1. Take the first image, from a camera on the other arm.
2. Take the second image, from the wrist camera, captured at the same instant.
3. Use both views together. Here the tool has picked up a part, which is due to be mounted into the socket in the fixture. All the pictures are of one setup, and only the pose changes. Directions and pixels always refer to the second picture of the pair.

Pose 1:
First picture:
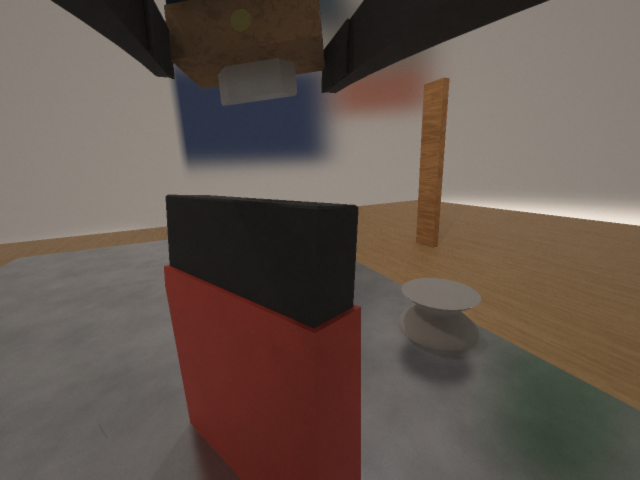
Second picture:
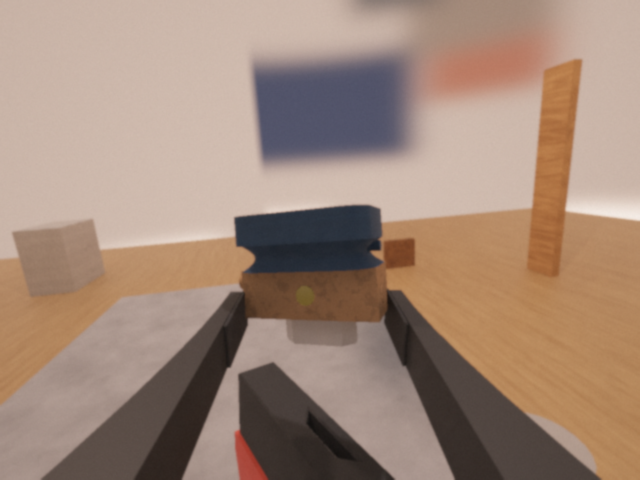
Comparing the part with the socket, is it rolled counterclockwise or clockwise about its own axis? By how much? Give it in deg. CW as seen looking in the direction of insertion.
Counterclockwise, 34 degrees
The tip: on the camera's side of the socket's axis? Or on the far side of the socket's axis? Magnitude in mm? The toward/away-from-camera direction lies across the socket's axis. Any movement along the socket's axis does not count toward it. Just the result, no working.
Far side, 3.5 mm
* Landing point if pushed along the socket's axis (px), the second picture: (317, 428)

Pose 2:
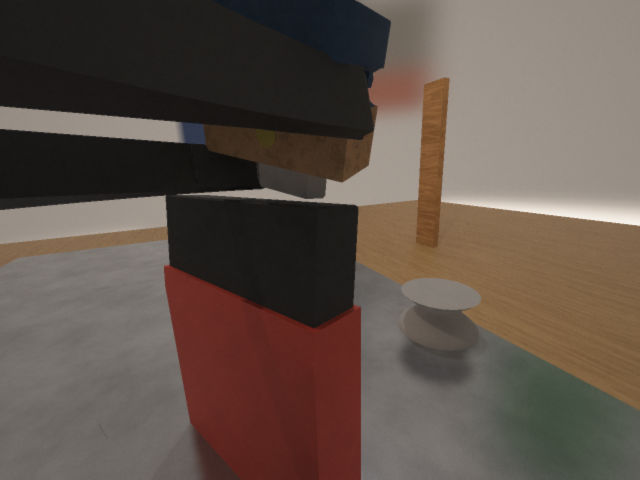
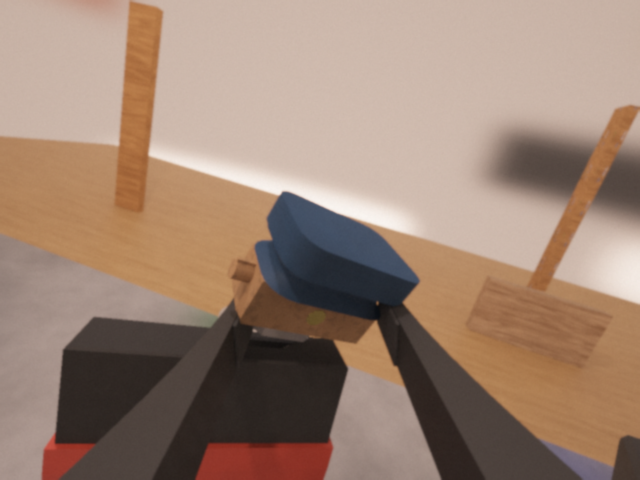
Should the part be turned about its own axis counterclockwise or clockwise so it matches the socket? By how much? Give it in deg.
Clockwise, 12 degrees
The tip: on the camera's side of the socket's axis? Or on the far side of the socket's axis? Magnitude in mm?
Far side, 2.5 mm
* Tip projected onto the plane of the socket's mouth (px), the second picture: (279, 343)

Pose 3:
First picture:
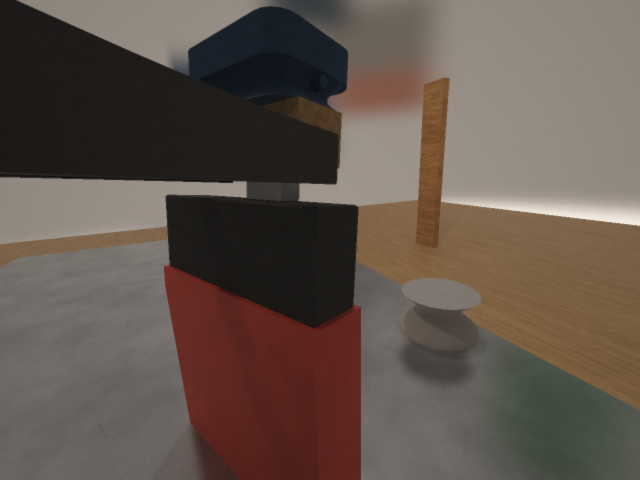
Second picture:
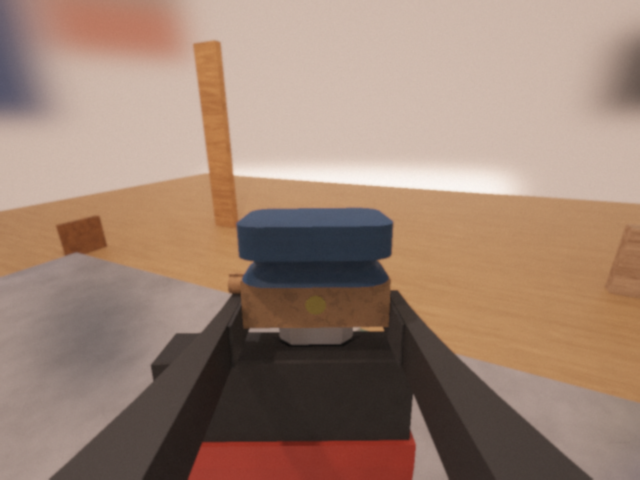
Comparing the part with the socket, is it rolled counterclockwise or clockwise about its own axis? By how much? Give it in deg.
0 degrees
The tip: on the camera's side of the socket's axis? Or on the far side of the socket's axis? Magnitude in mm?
0.0 mm
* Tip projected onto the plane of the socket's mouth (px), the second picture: (316, 341)
